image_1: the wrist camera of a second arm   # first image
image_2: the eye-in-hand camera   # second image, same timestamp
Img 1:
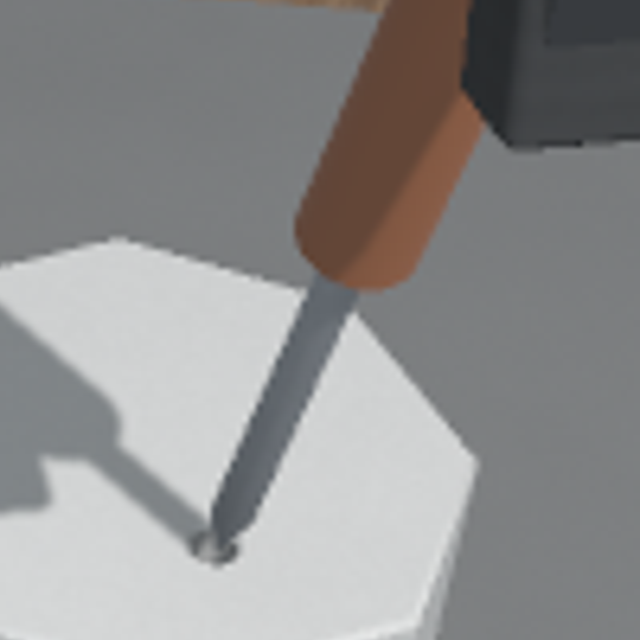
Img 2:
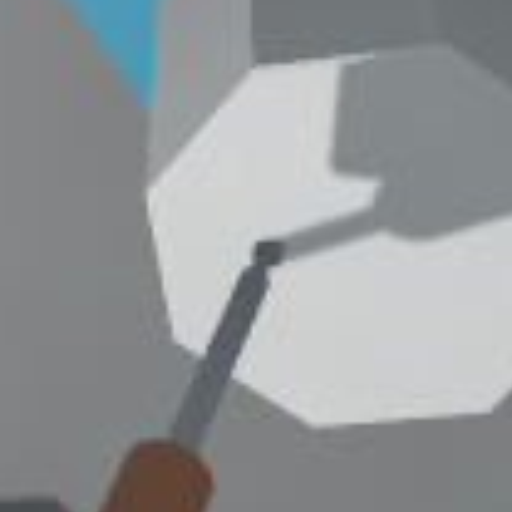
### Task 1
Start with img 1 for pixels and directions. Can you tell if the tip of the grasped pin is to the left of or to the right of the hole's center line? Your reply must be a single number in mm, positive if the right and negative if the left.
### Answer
0

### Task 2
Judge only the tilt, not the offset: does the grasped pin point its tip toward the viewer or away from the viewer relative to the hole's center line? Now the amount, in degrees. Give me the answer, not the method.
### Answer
away, 13°

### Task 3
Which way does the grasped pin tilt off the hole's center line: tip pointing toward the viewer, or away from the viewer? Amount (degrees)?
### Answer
away, 13°

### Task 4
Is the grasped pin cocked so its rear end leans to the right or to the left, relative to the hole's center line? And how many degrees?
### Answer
right, 8°

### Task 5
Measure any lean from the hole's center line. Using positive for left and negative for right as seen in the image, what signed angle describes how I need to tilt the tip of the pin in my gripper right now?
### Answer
-8°
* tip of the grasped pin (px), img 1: [217, 547]
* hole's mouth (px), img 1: [212, 544]
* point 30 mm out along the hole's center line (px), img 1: [283, 173]
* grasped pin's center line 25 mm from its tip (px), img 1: [320, 320]
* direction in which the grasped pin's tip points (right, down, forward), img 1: [-0.16, 0.58, 0.80]
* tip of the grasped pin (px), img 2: [265, 256]
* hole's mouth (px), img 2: [271, 254]
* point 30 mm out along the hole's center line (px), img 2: [281, 455]
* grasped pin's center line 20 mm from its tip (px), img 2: [210, 380]
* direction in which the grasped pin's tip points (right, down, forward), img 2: [0.41, -0.44, 0.80]
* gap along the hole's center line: 0 mm
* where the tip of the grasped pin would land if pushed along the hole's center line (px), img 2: [265, 255]
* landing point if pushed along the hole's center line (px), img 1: [216, 550]

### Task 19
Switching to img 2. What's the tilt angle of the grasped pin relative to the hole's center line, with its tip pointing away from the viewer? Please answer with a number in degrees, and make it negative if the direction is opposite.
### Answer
0
